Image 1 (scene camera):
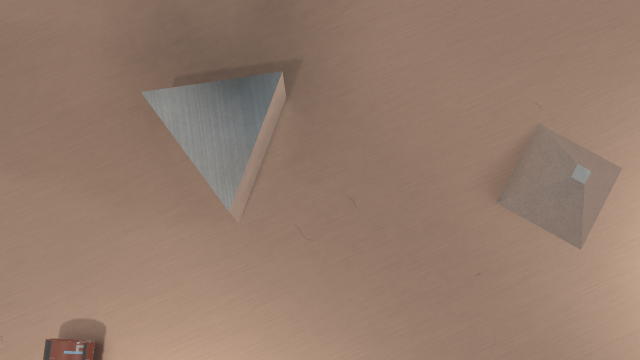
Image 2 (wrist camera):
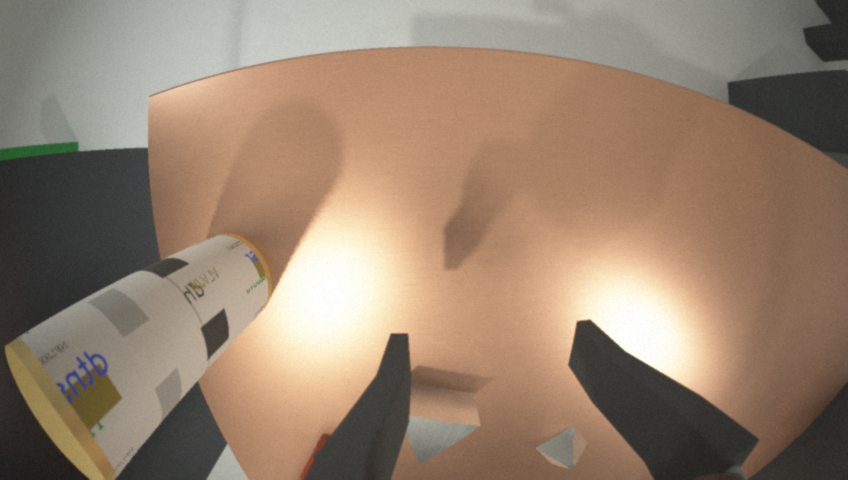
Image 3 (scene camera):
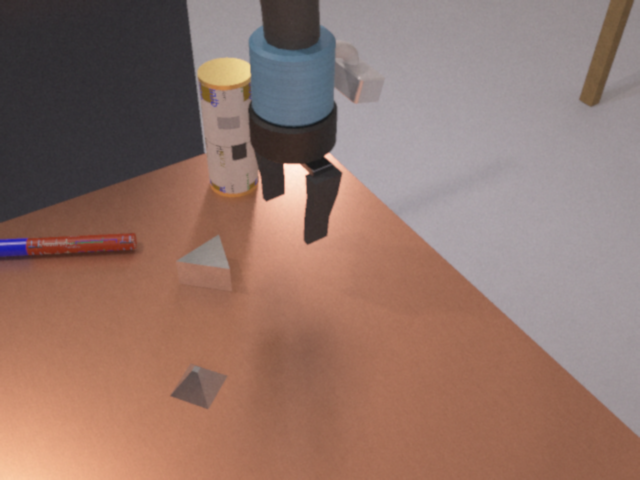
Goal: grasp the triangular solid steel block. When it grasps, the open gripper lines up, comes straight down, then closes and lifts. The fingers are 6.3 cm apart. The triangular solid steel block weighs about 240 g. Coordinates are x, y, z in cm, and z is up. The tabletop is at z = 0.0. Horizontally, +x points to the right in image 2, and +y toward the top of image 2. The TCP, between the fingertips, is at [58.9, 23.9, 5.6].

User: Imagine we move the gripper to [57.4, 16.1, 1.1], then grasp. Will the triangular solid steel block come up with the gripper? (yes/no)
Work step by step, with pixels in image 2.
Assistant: Open fingertips: [389, 416] and [492, 411]
Their height above the table: 1.1 cm
Way in: clear.
The fingers overlap it by 1.8 cm from their tips.
Width at the pads: 4.2 cm
Once gripped, the pads press on it about 5° from head-on.
Weight: about 240 g
Center of mass: [432, 419], 0.5 cm horizontally from the middle of where it's gripped
The pads can hold that.
Answer: yes
